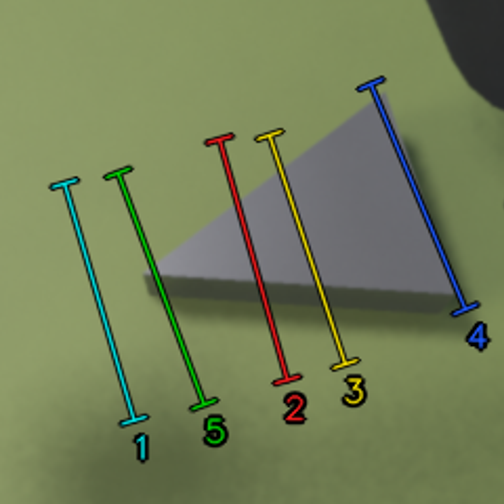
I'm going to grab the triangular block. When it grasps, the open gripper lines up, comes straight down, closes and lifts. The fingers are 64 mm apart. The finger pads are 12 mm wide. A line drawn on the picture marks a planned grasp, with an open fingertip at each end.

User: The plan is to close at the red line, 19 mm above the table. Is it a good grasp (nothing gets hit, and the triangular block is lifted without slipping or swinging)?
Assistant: Yes.
